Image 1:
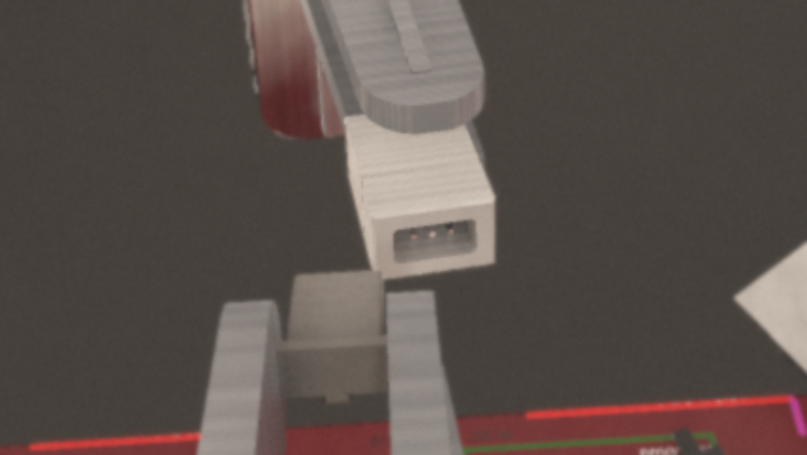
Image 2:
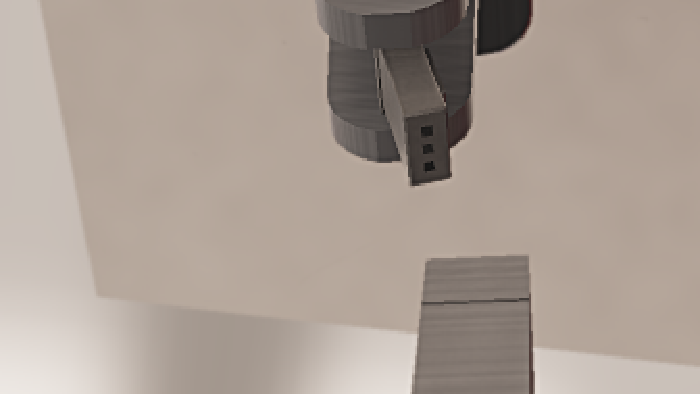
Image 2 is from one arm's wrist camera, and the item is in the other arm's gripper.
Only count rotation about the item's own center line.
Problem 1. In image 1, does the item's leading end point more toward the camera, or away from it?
Away

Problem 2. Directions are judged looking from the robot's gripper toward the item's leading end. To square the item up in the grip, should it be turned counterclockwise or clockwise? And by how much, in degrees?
0 degrees

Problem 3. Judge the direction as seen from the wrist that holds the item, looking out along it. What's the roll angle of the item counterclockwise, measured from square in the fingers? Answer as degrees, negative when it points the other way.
0

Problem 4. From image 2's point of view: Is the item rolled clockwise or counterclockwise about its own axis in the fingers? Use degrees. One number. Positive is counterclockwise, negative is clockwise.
0
